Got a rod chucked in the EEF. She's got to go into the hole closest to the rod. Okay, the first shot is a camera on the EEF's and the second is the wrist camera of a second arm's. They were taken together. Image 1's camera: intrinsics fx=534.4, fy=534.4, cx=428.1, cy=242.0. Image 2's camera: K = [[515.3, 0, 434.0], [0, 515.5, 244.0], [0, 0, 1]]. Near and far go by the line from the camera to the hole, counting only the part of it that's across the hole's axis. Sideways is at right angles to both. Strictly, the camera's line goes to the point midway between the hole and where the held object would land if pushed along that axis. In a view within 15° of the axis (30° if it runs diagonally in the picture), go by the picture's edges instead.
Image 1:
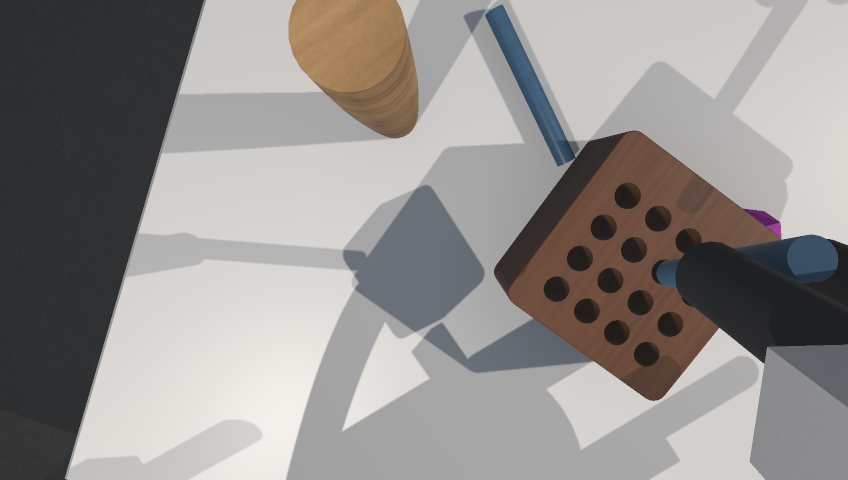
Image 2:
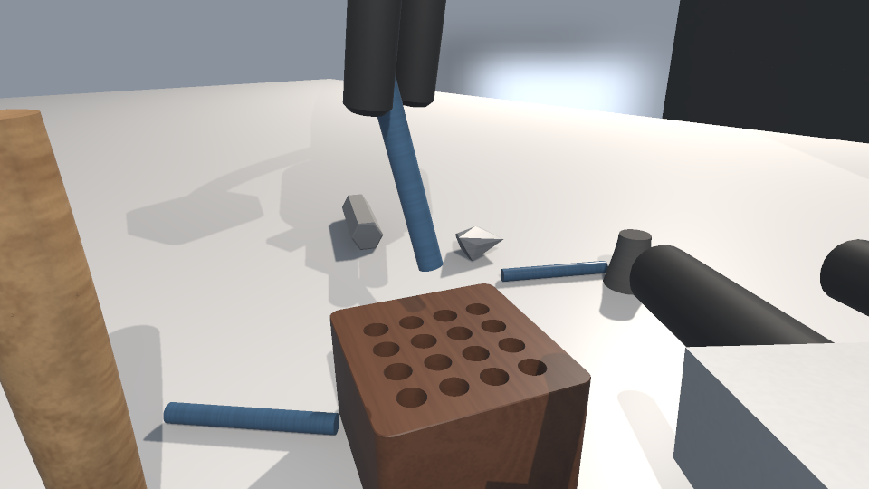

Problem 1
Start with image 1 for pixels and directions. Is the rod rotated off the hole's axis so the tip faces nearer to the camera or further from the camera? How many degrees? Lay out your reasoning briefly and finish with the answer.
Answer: Tip at (670, 273)
50 mm back along its center line: (752, 265)
If it were straight, that would be at (774, 314)
The difference has a component of 36.0 px nearer to the camera
At about 4.56 px/mm, that's 36.0 / 4.56 = 7.9 mm
Its back end leans asin(7.9 / 50) = 9° that way, so its tip points further from the camera
Final answer: 9° further
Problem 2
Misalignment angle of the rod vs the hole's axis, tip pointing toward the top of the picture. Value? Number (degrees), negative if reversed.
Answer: -10
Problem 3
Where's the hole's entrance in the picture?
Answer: (634, 249)
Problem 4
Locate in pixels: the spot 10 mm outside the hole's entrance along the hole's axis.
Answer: (645, 253)
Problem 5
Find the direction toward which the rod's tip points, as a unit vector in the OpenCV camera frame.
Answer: [0.10, 0.10, 0.99]
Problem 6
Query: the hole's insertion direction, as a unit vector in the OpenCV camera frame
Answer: [0.01, -0.12, 0.99]
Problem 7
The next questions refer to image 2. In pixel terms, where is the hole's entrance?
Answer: (423, 341)
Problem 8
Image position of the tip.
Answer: (430, 266)
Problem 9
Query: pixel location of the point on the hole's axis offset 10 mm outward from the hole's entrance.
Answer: (423, 316)
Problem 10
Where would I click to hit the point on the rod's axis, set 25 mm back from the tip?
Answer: (412, 195)
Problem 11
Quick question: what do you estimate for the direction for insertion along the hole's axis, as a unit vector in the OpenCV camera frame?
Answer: [0.01, 0.93, 0.37]
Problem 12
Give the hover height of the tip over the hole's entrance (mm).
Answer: 30.3
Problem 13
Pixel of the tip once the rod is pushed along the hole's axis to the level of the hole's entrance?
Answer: (431, 343)
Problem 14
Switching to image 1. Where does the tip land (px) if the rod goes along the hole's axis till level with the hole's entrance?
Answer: (633, 259)
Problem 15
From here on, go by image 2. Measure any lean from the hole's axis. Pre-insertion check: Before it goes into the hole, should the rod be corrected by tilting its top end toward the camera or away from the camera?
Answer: Its top end should be tilted 3° toward the camera.
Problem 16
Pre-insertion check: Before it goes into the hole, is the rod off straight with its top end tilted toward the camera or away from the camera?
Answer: Its top end is tilted 3° away from the camera.
